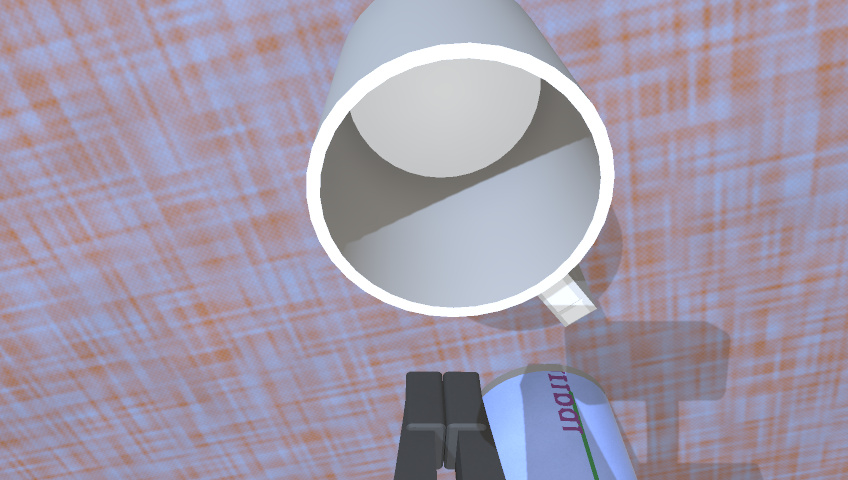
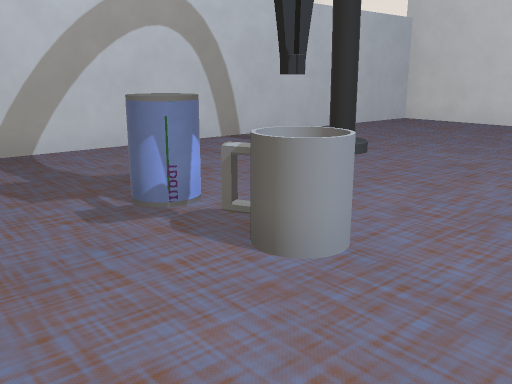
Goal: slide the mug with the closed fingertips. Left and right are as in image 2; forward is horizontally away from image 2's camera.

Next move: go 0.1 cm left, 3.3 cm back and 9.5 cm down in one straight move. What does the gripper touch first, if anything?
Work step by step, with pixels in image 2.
Path of the gripper's tip: (292, 74) to (291, 199)
Height above the table: 13.0 cm to 3.5 cm
Nothing is in the way.
Answer: Nothing
